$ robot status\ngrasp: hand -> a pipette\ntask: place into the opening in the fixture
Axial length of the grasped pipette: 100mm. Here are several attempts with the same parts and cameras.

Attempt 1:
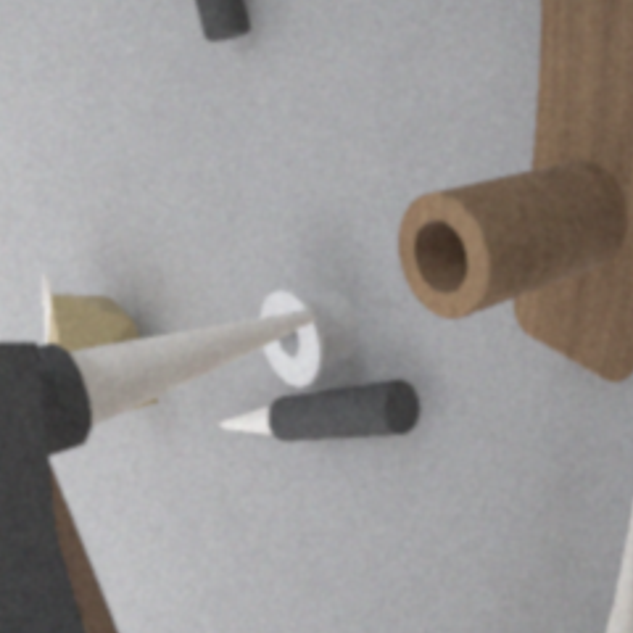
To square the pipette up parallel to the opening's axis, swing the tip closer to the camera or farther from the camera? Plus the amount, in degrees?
farther, 2°

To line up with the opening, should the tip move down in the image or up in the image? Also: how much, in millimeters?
up, 3.0 mm

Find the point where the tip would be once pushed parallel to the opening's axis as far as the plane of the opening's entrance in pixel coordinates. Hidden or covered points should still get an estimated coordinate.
(422, 281)

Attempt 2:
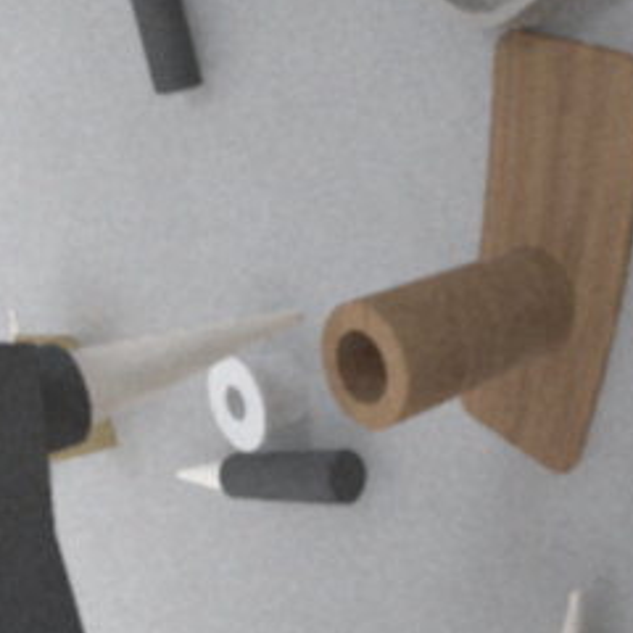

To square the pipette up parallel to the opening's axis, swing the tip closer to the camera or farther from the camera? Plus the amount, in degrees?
closer, 1°

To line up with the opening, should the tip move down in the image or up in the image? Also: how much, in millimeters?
down, 10.9 mm

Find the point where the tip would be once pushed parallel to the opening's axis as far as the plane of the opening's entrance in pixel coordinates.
(331, 305)

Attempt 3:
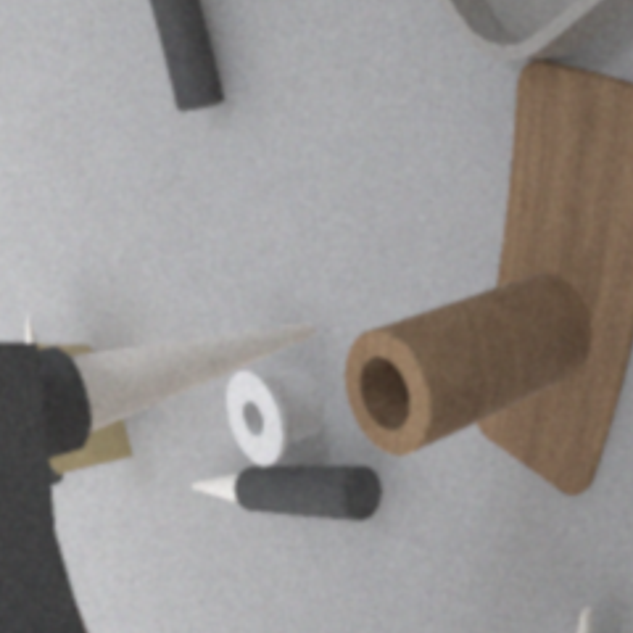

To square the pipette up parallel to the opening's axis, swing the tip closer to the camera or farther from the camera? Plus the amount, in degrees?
farther, 1°

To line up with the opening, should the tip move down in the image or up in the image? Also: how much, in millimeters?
down, 13.5 mm

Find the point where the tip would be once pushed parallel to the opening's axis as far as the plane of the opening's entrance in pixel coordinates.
(362, 313)

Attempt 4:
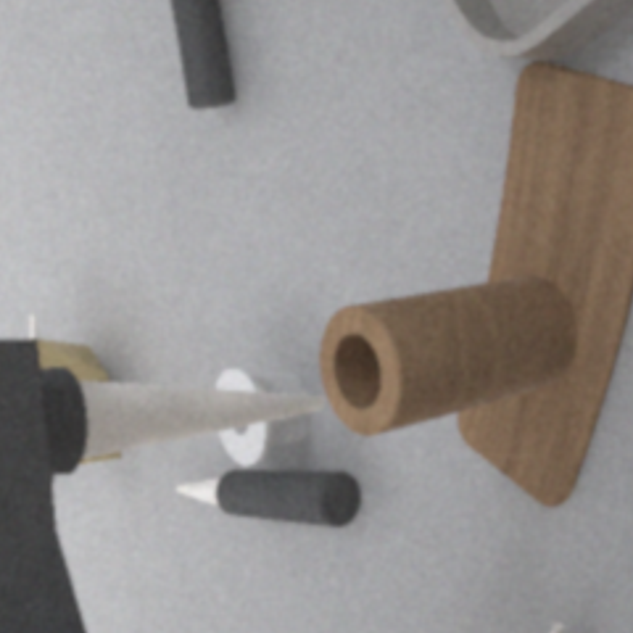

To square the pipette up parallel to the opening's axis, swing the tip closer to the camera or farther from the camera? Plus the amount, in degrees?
0°

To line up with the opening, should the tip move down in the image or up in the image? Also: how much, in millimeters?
up, 3.5 mm

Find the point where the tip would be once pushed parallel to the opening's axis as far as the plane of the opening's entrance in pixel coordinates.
(362, 392)

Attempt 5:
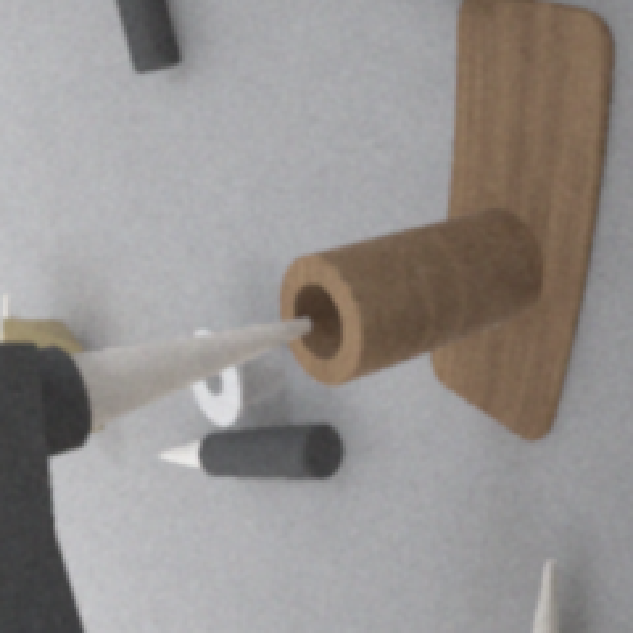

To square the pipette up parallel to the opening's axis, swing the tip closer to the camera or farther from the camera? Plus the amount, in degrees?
0°

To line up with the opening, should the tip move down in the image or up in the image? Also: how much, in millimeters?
0.0 mm

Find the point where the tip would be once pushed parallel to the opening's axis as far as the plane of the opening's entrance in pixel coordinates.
(317, 321)

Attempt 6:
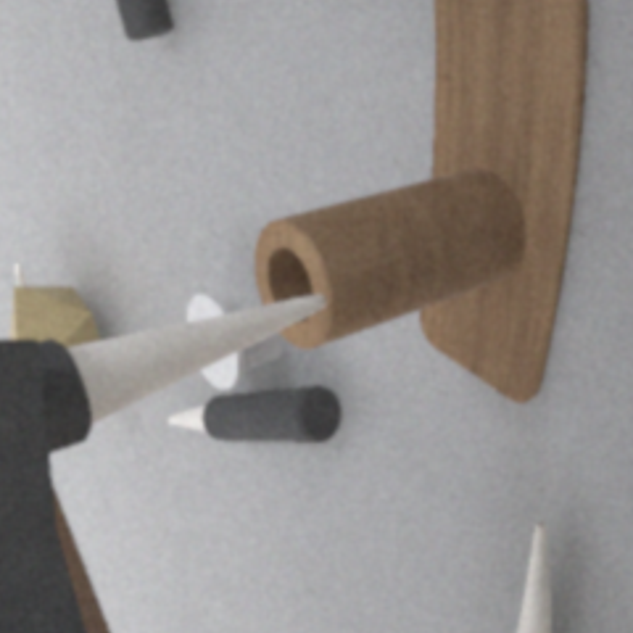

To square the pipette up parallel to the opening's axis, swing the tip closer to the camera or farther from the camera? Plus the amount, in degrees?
farther, 3°

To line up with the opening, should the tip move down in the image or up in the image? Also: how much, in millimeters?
up, 3.7 mm

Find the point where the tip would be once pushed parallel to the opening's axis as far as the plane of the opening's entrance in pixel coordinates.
(322, 300)

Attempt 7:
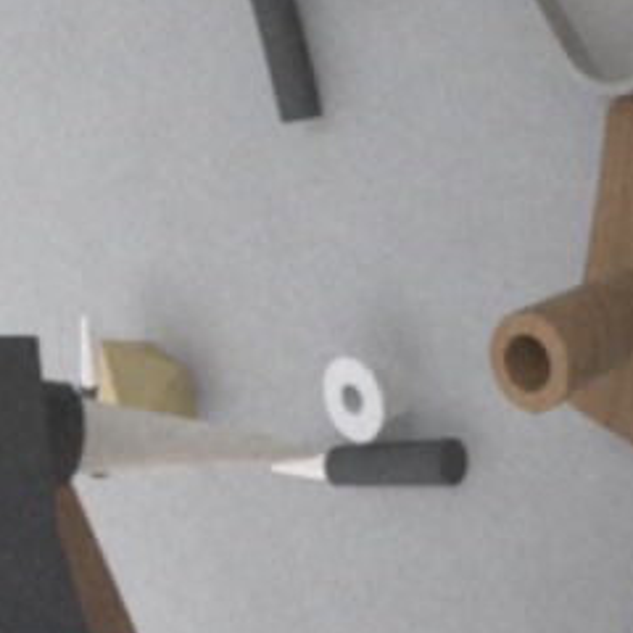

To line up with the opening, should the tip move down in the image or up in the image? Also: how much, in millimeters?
down, 1.3 mm

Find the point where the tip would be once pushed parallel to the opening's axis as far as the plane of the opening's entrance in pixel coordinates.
(537, 351)

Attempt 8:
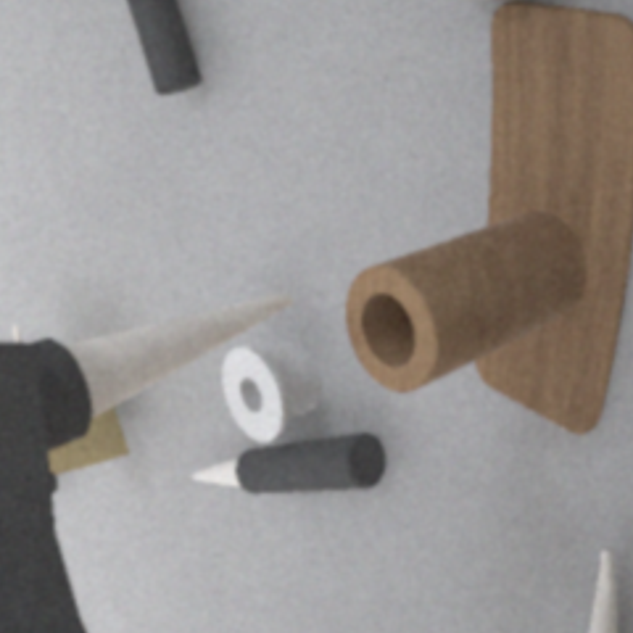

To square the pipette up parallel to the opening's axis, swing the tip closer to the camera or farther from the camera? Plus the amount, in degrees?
closer, 1°

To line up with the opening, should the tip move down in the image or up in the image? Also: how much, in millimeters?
down, 10.3 mm

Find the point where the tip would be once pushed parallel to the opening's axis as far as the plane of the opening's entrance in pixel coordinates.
(344, 279)
